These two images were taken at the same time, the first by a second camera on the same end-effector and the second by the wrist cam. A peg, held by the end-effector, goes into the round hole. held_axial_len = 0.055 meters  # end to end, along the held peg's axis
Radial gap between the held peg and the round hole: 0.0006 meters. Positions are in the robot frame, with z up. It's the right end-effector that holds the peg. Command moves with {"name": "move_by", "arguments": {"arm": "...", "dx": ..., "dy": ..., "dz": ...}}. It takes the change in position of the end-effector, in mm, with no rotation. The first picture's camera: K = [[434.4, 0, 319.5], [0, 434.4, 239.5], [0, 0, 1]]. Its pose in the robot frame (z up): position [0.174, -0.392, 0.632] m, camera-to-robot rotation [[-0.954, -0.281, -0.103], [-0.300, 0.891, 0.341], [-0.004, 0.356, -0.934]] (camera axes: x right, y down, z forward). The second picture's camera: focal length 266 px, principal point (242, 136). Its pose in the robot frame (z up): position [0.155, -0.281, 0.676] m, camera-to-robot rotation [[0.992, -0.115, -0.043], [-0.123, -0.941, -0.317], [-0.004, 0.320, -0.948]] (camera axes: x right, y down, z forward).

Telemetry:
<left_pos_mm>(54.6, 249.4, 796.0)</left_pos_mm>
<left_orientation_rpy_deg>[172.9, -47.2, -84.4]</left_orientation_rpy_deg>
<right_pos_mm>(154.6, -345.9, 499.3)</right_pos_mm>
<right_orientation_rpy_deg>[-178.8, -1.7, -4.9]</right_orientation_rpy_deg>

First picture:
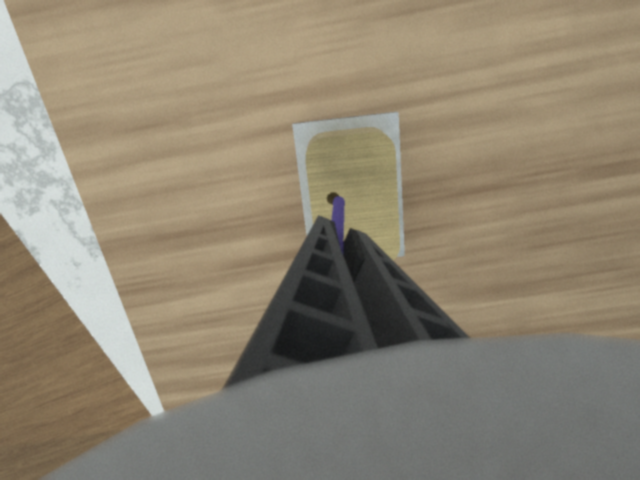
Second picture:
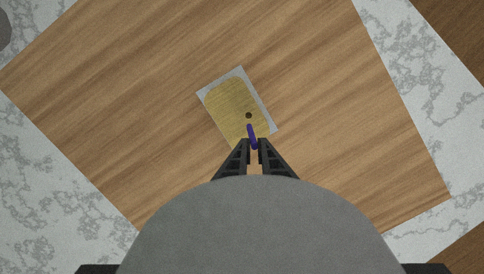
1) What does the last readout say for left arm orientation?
[172.9, -47.2, -84.4]
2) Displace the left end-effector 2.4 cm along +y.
{"name": "move_by", "arguments": {"arm": "left", "dx": 0.0, "dy": 24.0, "dz": 0.0}}
